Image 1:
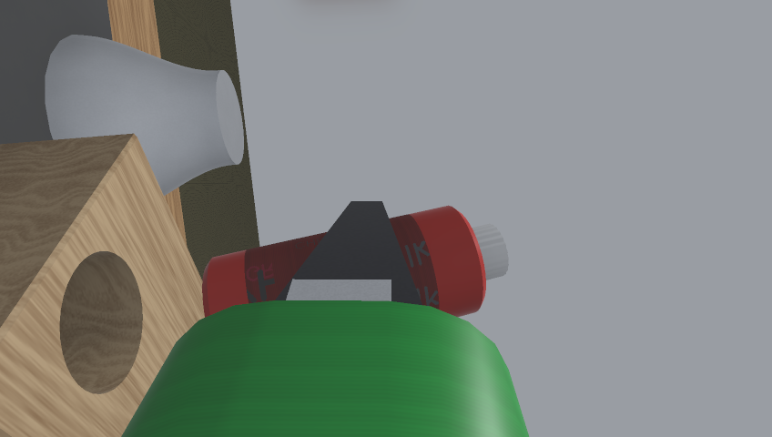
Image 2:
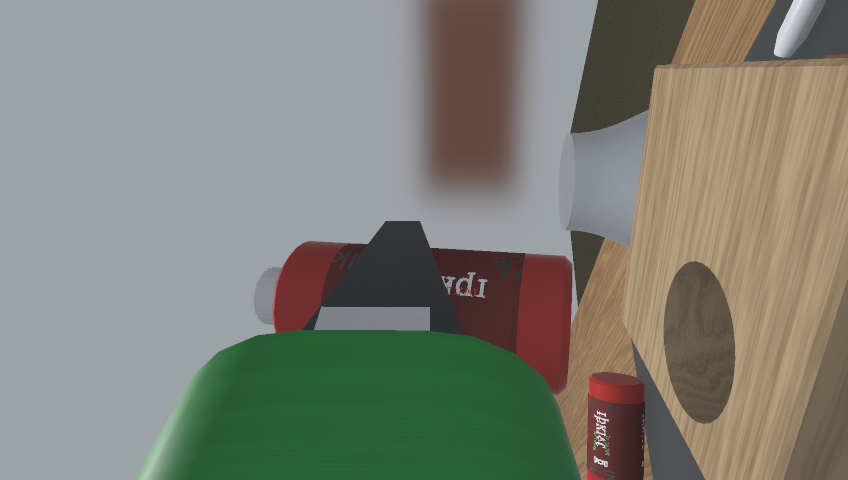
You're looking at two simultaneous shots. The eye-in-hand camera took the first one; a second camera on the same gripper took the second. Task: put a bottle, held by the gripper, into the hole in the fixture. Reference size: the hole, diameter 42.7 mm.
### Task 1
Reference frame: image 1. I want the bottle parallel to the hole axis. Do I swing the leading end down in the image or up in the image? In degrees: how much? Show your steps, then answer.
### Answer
Leading end at (220, 316)
50 mm back along its center line: (372, 279)
If it were straight, that would be at (376, 299)
The difference has a component of 19.8 px up in the image
At about 3.05 px/mm, that's 19.8 / 3.05 = 6.5 mm
Its rear end leans asin(6.5 / 50) = 7° that way, so its leading end points down in the image
So: Up, 7°
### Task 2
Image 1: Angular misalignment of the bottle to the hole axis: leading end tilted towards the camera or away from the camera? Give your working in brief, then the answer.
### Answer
If it were straight, the bottle would be seen about 72° from end-on
It's seen about 77° from end-on
Its rear end leans 77 - 72 = 5° away from the camera, so its leading end points towards the camera
So: Towards
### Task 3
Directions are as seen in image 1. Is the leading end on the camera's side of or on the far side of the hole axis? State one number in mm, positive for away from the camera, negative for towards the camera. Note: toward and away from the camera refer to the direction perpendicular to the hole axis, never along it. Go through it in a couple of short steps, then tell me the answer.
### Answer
Image 1: leading end at (220, 316), hole at (107, 319)
Image 2: leading end at (568, 324), hole at (693, 339)
Let g be the gap along the axis, d the offset away from image 1's camera, and s the offset downward in image 1
s ≈ 2.9 mm
In image 1 it looks 29.8 mm out along the axis: 0.87 g + 0.49 d - 0.01 s = 29.8
In image 2 it looks -2.3 mm across the axis (down is positive): -0.99 d - 0.16 s = -2.3
Solving: g = 33.2 mm, d = 1.9 mm
So: 1.9
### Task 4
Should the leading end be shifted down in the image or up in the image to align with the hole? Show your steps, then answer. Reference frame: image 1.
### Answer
Leading end at (220, 316), hole at (107, 319)
Gap along the axis ≈ 33.2 mm
Pushed straight in, it lands at (111, 329)
Its miss has a component of 9.7 px down in the image
Scale that way ≈ 3.3 px/mm
Offset = 9.7 / 3.3 = 2.9 mm
So: Up
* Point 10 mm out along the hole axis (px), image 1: (141, 316)
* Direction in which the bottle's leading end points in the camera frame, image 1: [-0.96, 0.21, -0.17]
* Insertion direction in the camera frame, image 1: [-0.99, 0.10, -0.08]
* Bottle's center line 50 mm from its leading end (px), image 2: (398, 308)
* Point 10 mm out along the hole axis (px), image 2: (654, 337)
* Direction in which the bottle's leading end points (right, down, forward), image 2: [0.96, 0.05, -0.28]
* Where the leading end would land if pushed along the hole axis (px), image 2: (697, 331)
